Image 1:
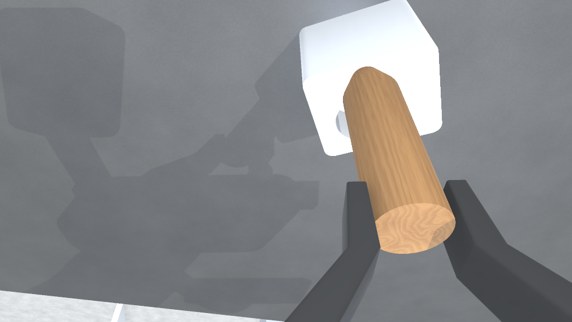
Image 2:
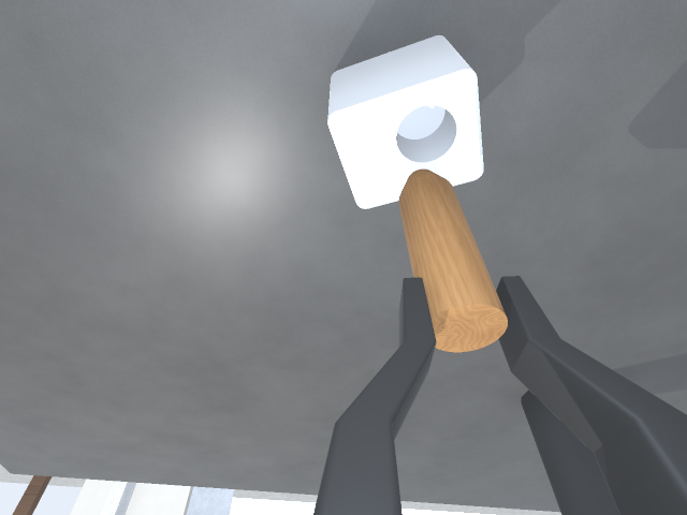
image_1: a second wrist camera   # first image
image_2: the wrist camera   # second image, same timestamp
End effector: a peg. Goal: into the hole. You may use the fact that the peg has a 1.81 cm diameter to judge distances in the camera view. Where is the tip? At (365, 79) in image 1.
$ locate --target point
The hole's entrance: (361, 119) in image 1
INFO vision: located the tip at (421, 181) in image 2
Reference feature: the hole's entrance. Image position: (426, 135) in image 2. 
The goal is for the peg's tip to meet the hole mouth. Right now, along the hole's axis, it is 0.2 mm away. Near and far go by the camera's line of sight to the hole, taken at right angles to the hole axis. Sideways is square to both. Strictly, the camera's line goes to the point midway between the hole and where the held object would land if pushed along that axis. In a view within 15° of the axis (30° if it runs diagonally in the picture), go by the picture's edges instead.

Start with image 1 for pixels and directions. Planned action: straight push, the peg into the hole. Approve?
Not yet. Shift the peg 5 mm to the left and 16 mm away from the viewer. Then push it straight in.
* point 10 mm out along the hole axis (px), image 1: (365, 136)
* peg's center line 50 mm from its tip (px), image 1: (398, 187)
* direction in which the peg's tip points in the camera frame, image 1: [0.00, -0.68, 0.73]
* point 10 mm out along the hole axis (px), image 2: (431, 150)
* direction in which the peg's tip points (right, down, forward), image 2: [0.00, -0.68, 0.73]
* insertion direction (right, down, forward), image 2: [0.00, -0.68, 0.73]
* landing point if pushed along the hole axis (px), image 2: (421, 181)
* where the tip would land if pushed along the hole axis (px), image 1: (365, 79)

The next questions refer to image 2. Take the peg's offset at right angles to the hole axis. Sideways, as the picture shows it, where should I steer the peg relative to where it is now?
Further right

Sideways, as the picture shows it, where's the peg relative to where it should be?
Too far left
